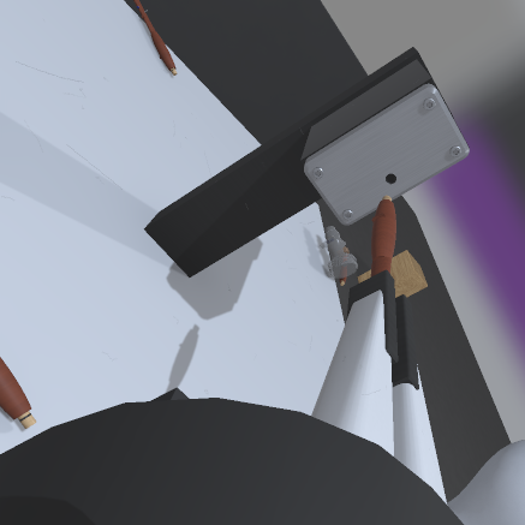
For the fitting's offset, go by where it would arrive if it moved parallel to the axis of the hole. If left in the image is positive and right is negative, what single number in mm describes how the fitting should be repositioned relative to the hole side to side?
-2.9 mm

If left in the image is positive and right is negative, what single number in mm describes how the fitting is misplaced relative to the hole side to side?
+2.9 mm

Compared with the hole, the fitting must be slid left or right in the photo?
Right

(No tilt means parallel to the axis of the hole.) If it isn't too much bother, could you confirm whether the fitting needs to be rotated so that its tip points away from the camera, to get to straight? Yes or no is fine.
Yes

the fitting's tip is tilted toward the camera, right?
yes

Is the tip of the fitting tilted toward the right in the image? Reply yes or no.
yes

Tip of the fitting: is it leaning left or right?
Right.

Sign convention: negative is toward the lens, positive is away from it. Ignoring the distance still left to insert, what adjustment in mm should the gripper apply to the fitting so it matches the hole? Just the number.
-1.3
